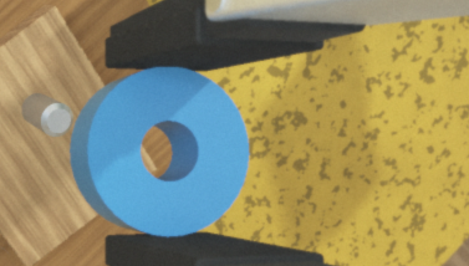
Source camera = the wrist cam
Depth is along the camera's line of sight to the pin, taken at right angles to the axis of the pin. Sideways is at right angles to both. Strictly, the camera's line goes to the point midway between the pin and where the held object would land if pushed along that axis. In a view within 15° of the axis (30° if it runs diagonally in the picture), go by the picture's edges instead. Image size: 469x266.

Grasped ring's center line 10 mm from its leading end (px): (163, 151)
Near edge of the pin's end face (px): (48, 115)
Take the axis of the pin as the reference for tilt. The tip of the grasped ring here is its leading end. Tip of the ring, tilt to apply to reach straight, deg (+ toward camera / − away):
12°
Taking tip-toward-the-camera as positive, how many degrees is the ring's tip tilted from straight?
-12 degrees
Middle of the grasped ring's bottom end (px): (145, 152)
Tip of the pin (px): (59, 120)
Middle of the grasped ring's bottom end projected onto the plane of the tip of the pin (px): (52, 106)
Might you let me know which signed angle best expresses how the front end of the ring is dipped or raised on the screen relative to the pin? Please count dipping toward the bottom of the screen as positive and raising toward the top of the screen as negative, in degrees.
+12°
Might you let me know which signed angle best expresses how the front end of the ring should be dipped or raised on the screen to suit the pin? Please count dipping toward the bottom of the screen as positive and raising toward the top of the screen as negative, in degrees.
-12°
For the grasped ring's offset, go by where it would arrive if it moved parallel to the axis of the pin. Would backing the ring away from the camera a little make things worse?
No
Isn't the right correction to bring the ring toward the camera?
No
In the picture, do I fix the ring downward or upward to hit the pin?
Fix it downward in the picture.
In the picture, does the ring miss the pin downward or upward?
It misses upward in the picture.
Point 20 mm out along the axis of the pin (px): (82, 133)
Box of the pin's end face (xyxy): [47, 108, 70, 133]
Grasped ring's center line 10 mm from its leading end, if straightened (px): (166, 163)
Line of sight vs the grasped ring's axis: 23 deg
